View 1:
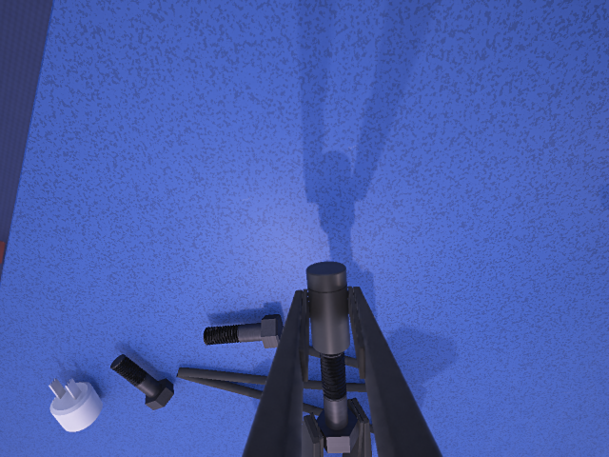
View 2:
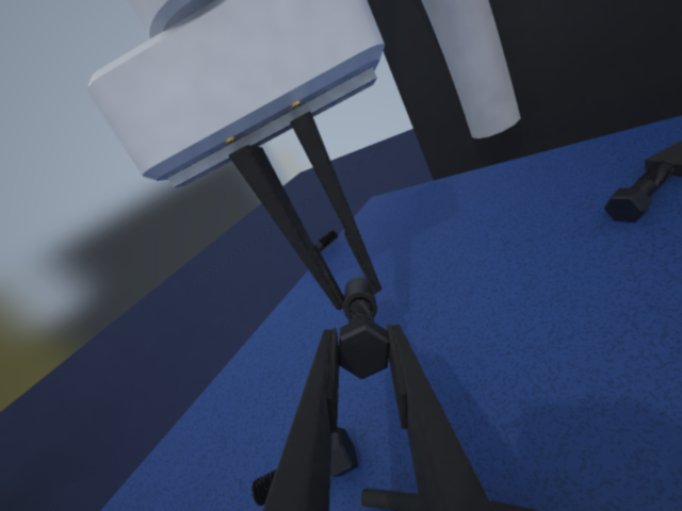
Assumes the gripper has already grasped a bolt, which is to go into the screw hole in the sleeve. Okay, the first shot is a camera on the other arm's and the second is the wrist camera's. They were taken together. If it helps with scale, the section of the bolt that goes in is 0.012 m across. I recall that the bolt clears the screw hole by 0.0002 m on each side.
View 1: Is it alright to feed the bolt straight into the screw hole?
Yes. It's lined up and straight, so slide it straight in.
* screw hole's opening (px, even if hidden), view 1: (331, 343)
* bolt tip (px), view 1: (331, 348)
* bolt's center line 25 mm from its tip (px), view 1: (334, 393)
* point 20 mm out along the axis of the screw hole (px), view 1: (333, 380)
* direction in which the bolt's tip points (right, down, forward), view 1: [-0.08, -0.97, -0.23]
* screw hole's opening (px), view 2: (360, 308)
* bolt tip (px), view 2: (360, 310)
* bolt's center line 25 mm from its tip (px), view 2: (361, 327)
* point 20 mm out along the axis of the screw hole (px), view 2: (361, 321)
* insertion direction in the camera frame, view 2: [0.02, -0.17, 0.99]
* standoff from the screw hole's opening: 2.8 mm
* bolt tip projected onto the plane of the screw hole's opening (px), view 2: (360, 308)
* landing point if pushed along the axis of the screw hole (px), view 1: (331, 343)
